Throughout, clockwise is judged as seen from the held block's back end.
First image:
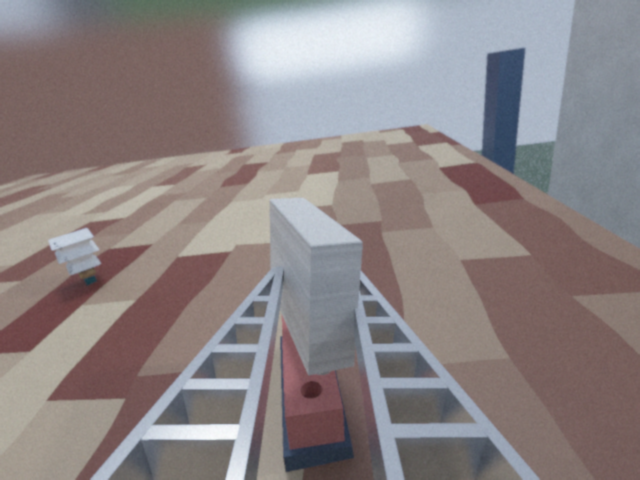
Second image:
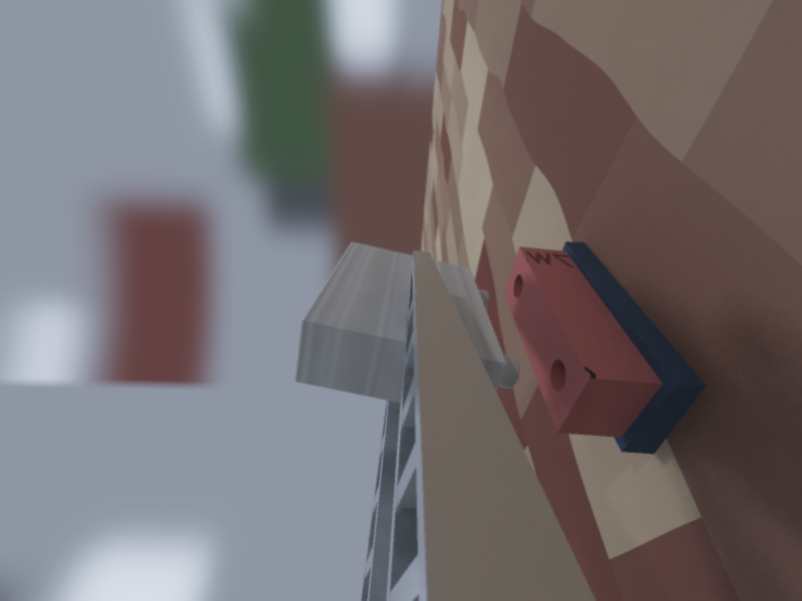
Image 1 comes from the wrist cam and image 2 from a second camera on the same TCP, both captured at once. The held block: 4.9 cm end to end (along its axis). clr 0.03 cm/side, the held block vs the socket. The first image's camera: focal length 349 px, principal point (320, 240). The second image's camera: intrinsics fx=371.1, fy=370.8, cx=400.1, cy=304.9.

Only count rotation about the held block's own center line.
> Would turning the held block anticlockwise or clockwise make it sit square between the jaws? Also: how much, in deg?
clockwise, 18°

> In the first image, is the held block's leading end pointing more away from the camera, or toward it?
away
